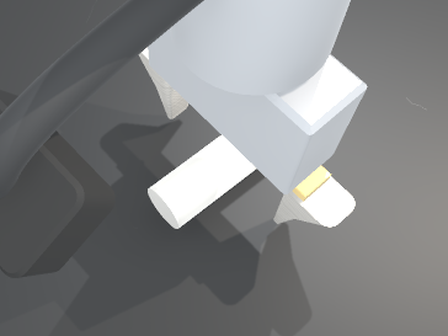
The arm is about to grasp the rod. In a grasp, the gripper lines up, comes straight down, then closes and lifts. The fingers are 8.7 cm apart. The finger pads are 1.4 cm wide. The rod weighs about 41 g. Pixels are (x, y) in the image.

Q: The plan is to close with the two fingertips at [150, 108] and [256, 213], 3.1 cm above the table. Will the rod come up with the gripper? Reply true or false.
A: false
